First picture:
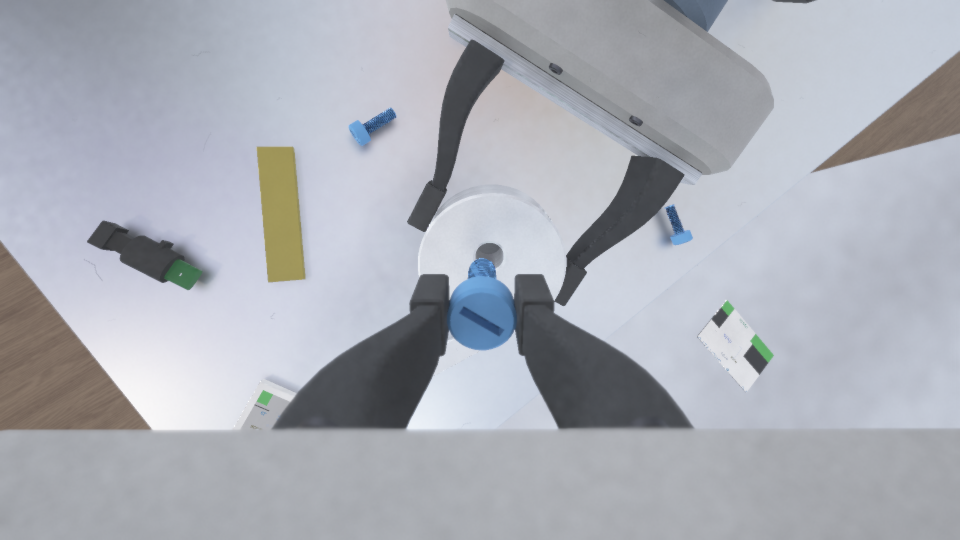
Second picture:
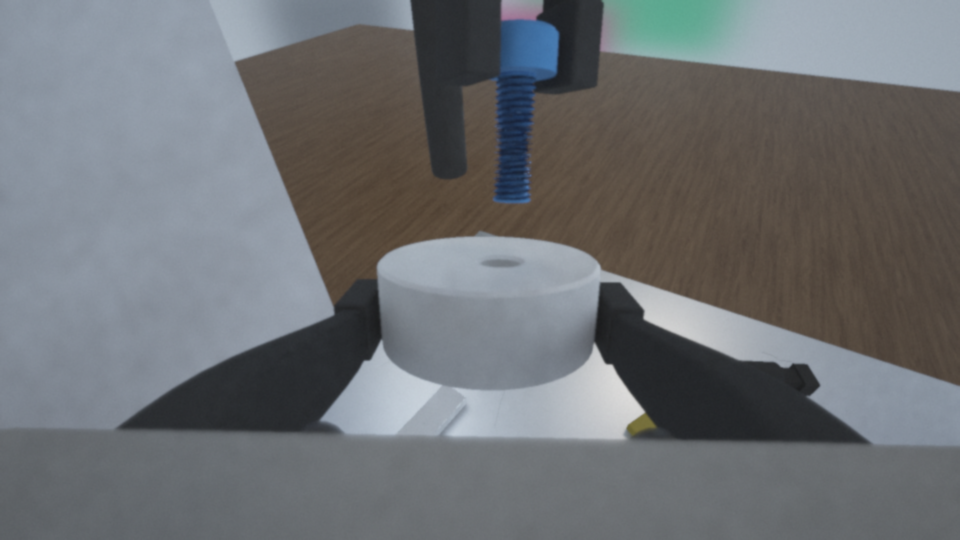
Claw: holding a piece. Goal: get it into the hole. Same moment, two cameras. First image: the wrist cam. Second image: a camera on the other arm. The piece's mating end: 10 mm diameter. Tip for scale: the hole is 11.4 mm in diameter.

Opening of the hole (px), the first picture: (489, 257)
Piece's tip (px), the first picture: (482, 270)
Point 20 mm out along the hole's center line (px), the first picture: (490, 275)
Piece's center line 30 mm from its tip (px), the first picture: (481, 306)
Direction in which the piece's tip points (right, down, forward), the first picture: [0.01, -0.35, 0.94]
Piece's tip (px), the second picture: (511, 201)
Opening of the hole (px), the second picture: (500, 260)
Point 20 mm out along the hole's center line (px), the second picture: (501, 184)
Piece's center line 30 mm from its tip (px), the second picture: (516, 74)
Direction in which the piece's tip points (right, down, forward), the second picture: [-0.01, 0.96, 0.28]
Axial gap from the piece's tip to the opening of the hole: 15.8 mm
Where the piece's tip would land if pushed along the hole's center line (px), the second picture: (510, 259)
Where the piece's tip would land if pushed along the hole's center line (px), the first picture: (482, 256)
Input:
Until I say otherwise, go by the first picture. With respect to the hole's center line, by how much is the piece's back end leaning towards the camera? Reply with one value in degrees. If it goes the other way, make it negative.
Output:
0
